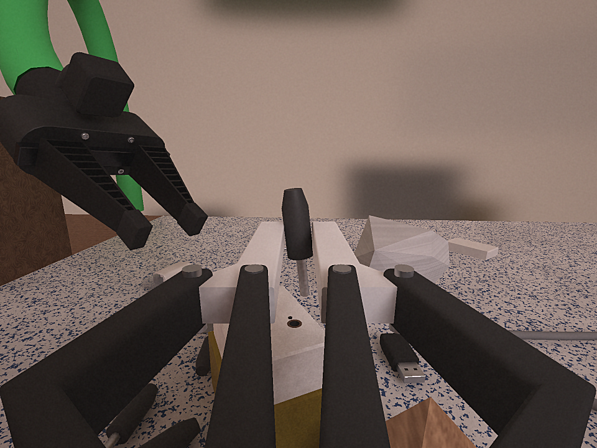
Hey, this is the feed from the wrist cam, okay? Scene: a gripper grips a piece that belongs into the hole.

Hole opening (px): [294, 323]
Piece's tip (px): [305, 295]
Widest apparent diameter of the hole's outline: 10 px
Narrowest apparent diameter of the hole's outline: 6 px
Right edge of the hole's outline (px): [299, 323]
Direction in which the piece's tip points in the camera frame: [0.11, 0.96, 0.24]
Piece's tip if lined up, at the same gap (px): [294, 291]
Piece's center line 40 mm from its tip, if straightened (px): [305, 202]
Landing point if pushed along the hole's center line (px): [304, 328]
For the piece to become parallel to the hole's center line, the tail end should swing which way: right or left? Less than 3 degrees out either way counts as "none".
Right
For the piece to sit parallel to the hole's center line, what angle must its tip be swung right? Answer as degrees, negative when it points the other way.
-6
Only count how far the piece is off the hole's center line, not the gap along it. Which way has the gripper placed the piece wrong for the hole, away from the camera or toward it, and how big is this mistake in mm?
Toward the camera, 3.9 mm.
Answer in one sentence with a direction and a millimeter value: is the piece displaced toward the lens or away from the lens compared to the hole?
It is displaced 3.9 mm toward the lens.
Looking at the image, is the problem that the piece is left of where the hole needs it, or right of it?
It's right of it.
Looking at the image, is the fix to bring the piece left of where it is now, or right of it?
The fix is to bring it left.
